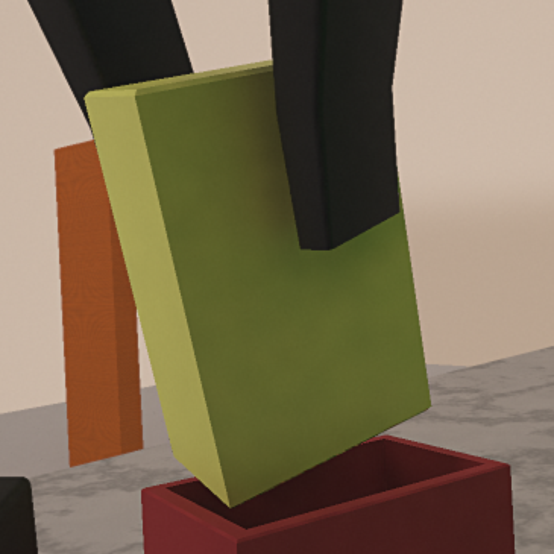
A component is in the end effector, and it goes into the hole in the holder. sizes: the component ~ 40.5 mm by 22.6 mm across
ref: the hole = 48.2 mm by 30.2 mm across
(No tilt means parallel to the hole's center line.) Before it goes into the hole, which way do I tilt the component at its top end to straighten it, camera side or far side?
Far side

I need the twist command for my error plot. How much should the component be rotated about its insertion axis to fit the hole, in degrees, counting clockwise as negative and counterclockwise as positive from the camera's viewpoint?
2°

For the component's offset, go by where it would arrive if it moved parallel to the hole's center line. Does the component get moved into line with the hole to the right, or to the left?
right

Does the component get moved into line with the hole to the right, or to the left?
right

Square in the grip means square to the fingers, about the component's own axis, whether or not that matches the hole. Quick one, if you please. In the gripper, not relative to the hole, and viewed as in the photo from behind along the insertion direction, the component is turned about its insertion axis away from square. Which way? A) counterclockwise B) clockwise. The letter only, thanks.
B

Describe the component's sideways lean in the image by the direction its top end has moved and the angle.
Left, 7°

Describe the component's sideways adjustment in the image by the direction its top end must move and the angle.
Right, 7°

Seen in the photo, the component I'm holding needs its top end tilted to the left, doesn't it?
No
